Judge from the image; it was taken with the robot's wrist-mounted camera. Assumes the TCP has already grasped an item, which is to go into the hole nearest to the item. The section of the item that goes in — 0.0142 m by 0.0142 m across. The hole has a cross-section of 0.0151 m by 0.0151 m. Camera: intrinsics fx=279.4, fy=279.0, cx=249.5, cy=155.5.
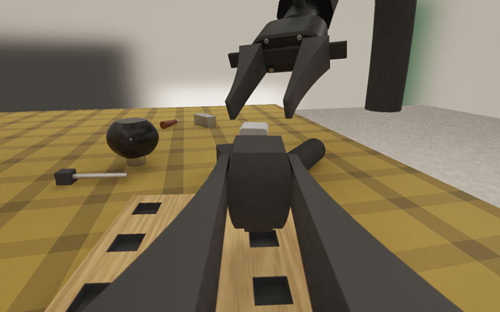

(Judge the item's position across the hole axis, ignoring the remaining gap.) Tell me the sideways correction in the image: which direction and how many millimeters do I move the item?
Right, 3.1 mm

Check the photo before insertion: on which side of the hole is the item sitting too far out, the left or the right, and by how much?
The left, 3.1 mm

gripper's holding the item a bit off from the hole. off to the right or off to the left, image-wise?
to the left

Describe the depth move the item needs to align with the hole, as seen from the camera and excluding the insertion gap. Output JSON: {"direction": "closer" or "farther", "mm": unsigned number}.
{"direction": "farther", "mm": 3.1}

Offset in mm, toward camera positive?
3.1 mm

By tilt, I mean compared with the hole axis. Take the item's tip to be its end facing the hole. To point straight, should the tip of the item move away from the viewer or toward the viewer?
toward

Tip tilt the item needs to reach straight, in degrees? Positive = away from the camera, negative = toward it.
-4.4°
